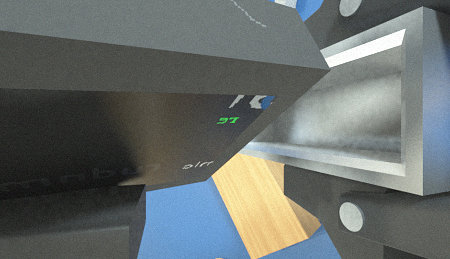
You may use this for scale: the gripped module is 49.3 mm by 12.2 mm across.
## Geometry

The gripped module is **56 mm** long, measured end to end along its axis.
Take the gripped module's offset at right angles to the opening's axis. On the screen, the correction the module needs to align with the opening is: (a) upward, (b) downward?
(a) upward
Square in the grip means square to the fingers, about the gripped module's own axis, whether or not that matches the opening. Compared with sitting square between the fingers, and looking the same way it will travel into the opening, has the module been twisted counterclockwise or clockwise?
counterclockwise
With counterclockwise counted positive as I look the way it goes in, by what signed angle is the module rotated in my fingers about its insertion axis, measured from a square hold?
28°
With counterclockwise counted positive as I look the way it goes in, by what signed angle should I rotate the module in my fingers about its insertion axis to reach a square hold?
-28°
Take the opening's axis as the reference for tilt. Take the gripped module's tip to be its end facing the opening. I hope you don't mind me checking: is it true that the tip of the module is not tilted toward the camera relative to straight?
Yes
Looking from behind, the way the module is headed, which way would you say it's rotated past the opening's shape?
Counterclockwise.
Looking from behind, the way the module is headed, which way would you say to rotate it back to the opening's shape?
Clockwise.
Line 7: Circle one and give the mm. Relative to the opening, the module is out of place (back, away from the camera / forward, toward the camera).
Back, away from the camera, 1.7 mm
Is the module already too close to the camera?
No
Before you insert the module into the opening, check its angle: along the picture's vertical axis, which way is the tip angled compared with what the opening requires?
Up
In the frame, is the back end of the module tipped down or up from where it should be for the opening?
down
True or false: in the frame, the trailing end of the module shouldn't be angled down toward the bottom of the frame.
True
